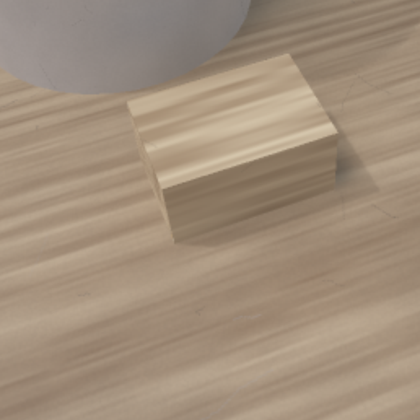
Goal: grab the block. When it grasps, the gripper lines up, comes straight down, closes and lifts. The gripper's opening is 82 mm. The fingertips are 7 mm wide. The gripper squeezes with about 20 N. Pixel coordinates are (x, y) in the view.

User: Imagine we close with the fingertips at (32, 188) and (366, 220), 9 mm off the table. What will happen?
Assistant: It slips out as the fingers close.
